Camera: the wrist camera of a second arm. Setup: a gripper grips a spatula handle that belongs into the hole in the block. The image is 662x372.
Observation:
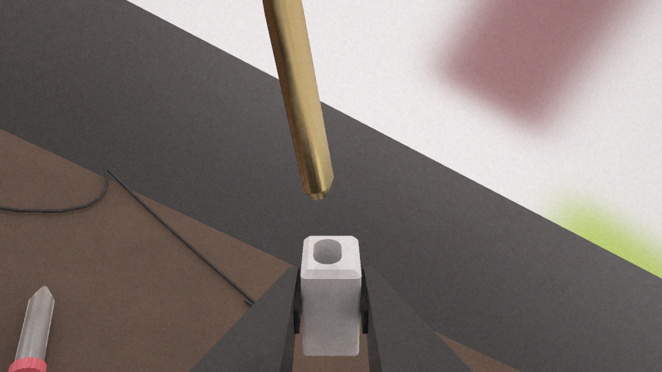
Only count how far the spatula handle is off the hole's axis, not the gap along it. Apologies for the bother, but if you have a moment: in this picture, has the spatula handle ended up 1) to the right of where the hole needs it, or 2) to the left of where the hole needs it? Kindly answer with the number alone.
2
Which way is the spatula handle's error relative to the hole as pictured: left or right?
Left
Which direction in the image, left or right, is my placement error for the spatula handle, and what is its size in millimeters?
Left, 2.2 mm
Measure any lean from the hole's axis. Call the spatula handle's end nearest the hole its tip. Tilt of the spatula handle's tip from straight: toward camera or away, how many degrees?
Away, 3°
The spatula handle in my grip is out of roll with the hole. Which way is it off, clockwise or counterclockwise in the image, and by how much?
Clockwise, by 20°.
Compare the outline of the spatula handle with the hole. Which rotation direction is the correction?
Counterclockwise
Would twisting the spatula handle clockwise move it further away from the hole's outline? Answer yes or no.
Yes
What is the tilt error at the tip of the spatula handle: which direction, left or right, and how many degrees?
Right, 9°
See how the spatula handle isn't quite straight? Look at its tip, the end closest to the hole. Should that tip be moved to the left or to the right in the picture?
Left
